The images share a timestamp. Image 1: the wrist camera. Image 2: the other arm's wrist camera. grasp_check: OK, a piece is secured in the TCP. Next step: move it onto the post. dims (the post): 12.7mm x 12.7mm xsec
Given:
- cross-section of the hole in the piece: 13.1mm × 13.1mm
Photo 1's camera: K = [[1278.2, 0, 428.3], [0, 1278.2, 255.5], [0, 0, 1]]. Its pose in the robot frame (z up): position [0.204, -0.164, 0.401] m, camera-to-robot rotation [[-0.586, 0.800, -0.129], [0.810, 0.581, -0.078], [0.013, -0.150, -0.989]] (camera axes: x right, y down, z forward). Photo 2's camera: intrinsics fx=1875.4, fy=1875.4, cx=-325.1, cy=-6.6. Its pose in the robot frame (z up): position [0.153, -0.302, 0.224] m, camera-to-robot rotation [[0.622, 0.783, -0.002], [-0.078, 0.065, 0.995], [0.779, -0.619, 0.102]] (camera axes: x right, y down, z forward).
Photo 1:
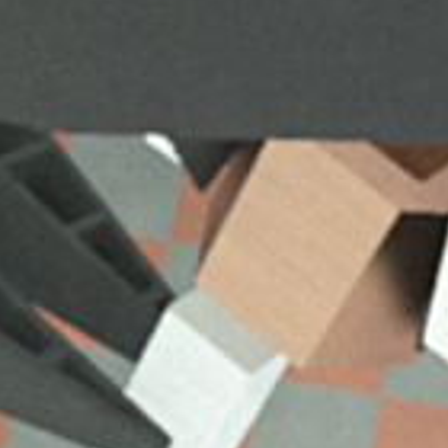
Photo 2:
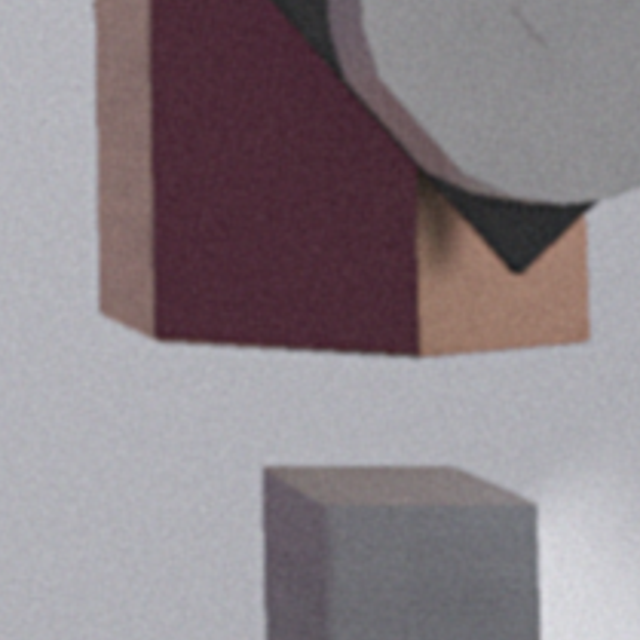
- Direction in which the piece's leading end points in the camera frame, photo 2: [0.00, 1.00, -0.07]
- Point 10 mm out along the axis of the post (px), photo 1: (272, 260)
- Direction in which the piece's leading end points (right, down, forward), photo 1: [-0.47, 0.72, 0.52]
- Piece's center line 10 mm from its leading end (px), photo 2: (325, 172)

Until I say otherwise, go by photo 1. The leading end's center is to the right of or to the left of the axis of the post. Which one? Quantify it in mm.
5 mm right
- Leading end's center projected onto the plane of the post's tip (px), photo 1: (276, 337)
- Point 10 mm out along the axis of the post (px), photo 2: (389, 319)

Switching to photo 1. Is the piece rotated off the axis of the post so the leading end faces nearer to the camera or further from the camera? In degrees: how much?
0°
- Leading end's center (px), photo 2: (329, 329)
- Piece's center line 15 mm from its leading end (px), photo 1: (365, 187)

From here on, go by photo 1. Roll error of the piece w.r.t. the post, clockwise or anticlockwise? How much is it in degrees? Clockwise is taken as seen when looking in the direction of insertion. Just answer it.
0°
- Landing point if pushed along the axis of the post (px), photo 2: (332, 470)
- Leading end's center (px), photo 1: (307, 284)
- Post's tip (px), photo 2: (393, 484)
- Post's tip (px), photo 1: (238, 321)
